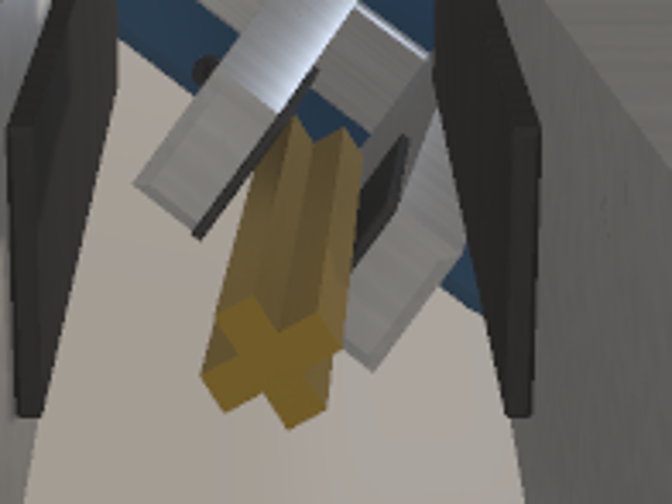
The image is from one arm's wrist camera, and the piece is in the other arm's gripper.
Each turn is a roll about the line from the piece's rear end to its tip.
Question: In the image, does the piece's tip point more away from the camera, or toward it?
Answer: toward

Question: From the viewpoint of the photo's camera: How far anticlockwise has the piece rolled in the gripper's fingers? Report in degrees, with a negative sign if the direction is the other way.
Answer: -23

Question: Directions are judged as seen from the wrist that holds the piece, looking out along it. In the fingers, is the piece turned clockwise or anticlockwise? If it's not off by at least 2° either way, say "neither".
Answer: anticlockwise

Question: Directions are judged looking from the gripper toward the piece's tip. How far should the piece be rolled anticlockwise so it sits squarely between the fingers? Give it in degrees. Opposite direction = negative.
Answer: -23

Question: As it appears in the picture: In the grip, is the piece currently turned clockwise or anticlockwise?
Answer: clockwise
